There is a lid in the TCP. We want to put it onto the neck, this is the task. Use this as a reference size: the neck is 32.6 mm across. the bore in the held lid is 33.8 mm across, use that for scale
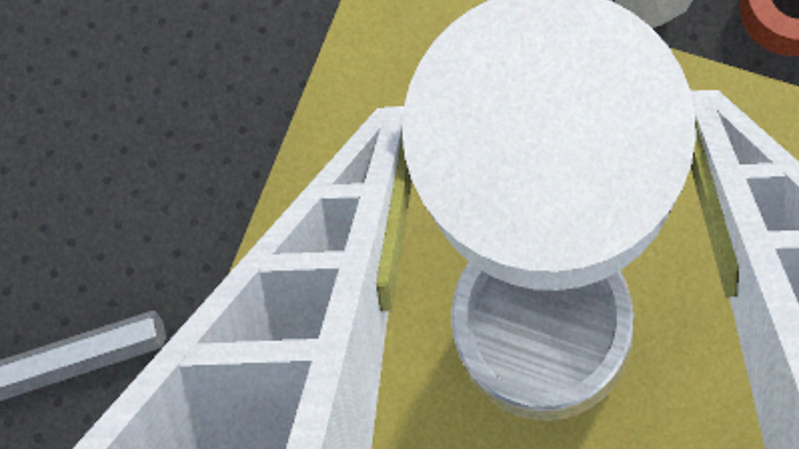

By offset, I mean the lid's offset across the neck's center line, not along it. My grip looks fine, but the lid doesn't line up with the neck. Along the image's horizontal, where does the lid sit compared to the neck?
To the right of it.

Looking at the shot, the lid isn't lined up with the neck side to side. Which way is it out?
Right

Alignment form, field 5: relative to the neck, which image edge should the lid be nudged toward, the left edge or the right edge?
Left edge

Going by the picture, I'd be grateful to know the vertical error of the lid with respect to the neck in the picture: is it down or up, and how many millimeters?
Up, 18.1 mm

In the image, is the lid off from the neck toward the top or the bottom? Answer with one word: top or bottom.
top

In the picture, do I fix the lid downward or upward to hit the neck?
Fix it downward in the picture.
